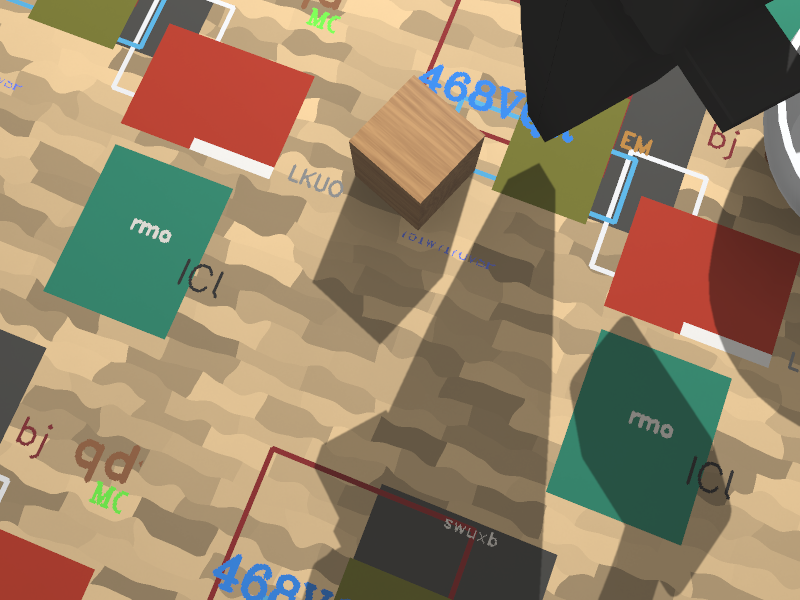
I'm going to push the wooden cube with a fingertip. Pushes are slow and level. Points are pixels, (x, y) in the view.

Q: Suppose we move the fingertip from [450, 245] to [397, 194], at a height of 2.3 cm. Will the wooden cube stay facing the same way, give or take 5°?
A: No
